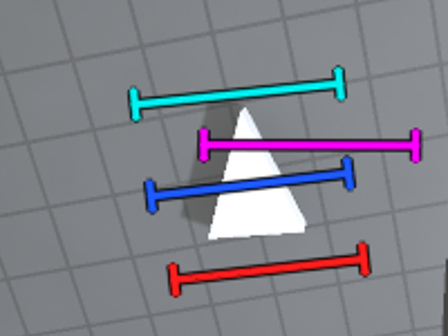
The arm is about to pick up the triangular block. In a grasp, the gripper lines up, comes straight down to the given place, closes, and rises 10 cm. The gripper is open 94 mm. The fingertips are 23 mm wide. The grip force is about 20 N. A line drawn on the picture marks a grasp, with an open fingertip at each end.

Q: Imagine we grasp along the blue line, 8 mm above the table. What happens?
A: It's held firmly, and lifts cleanly.
